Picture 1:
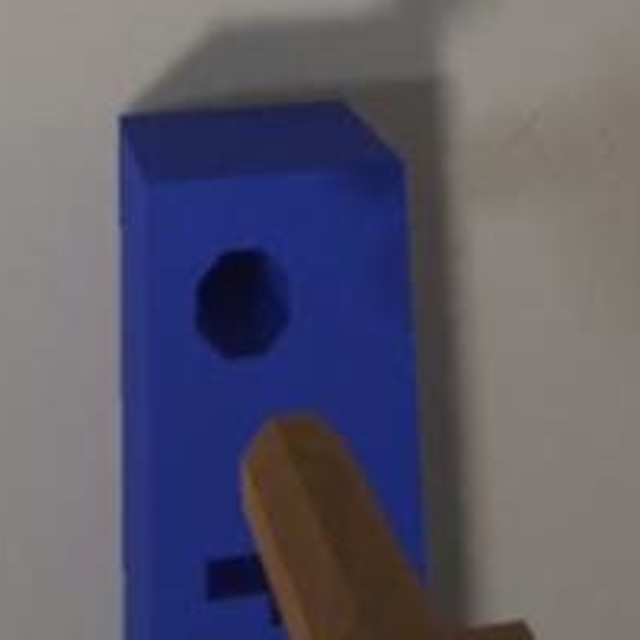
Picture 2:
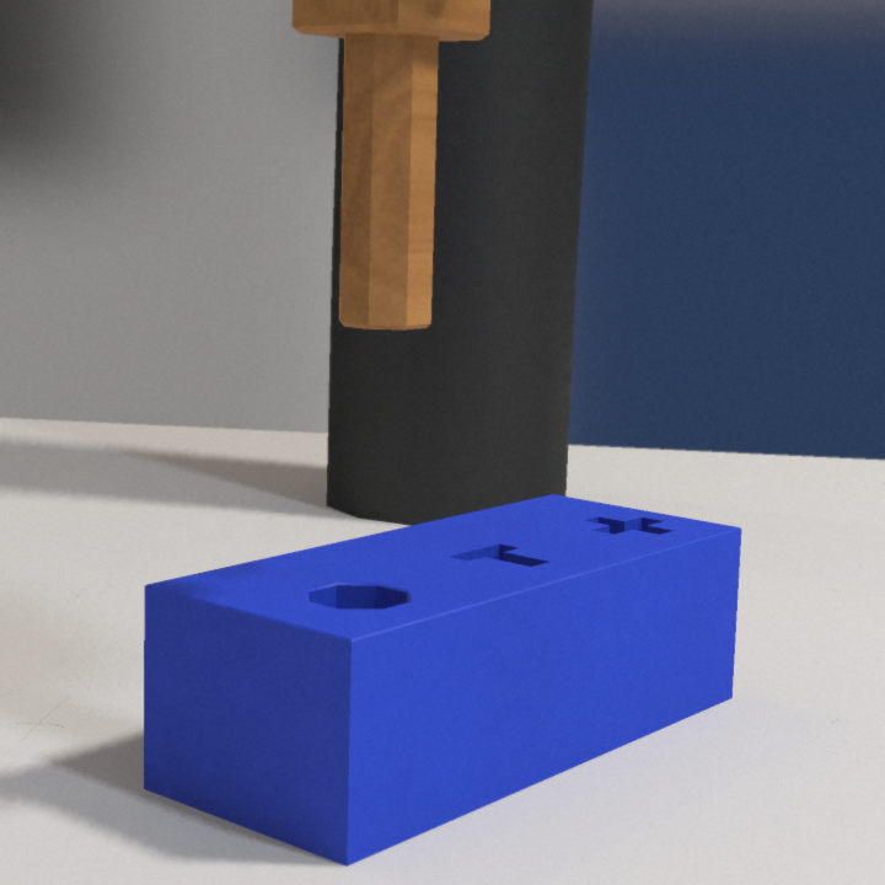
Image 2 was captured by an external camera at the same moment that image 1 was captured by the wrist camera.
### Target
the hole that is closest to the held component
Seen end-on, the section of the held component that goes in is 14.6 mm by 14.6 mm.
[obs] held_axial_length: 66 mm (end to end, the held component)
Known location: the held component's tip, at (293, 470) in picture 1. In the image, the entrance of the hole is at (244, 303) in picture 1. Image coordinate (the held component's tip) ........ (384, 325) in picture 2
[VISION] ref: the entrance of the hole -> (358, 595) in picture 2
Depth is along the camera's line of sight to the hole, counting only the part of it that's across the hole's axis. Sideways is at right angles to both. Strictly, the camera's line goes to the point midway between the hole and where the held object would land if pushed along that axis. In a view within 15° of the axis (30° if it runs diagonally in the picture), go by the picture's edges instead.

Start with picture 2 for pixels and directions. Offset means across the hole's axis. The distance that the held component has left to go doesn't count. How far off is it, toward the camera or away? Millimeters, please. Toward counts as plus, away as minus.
+2.8 mm

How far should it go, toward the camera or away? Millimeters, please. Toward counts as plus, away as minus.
-2.8 mm

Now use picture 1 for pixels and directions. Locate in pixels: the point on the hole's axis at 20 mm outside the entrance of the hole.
(274, 364)

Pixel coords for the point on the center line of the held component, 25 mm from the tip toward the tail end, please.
(352, 604)

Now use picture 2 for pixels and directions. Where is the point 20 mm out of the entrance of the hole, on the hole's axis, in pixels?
(361, 478)

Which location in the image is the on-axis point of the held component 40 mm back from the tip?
(390, 74)

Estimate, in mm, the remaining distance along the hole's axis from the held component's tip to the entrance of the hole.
45.9 mm

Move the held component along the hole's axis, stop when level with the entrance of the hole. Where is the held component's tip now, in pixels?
(378, 600)

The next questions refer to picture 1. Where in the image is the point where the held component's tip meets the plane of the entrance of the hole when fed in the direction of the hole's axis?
(220, 307)
